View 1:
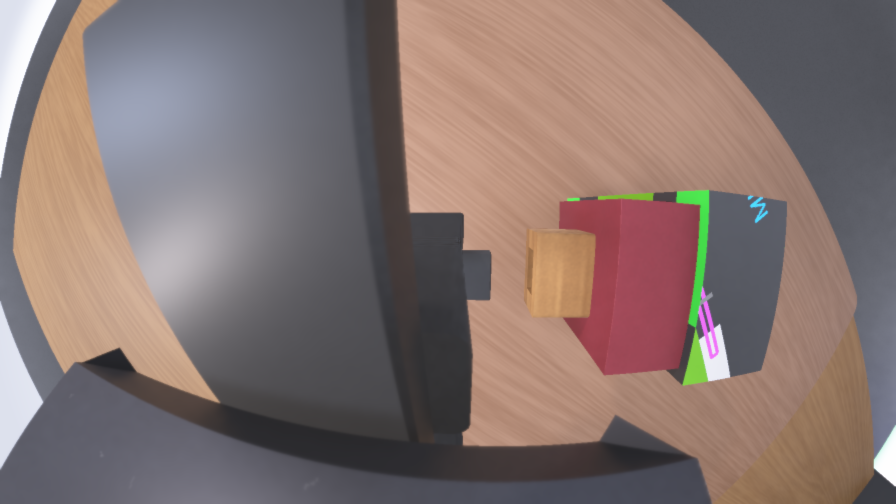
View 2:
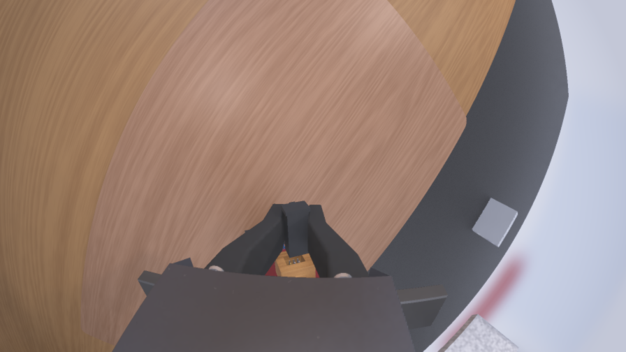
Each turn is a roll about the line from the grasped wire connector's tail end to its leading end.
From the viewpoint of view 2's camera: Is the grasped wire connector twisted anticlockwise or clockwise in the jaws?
anticlockwise

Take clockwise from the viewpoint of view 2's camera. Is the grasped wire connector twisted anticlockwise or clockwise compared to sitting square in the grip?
anticlockwise
